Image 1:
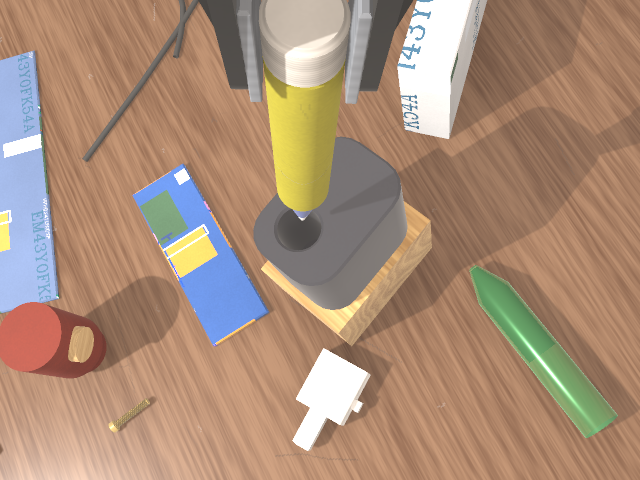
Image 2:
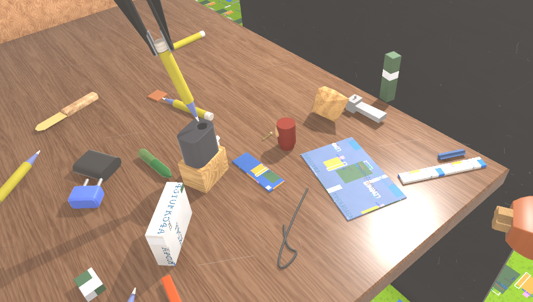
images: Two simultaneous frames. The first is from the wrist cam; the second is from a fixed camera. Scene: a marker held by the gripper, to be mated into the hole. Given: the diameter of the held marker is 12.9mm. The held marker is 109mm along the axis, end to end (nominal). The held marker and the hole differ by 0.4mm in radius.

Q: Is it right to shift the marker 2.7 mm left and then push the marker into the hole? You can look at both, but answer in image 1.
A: No. Swing the marker's top 11° left and 2° up in the image, pivoting on its lower end. Then make that move, and slide it straight in.
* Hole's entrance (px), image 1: [298, 227]
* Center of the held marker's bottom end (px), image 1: [302, 218]
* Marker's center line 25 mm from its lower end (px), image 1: [302, 193]
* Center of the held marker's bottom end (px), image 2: [198, 121]
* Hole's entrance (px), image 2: [201, 125]
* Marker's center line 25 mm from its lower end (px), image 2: [190, 104]
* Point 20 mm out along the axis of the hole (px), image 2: [198, 112]
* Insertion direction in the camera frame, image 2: [0.08, 0.74, 0.67]
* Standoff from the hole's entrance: 7.9 mm
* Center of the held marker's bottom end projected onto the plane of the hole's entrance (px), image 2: [199, 126]
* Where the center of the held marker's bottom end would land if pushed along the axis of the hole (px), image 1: [307, 226]

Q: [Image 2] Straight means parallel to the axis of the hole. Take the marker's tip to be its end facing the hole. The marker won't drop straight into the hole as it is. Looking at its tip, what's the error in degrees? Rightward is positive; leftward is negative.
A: +11°

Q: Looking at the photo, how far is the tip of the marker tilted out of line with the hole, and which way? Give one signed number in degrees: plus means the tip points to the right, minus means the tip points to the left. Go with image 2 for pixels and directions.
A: 11°
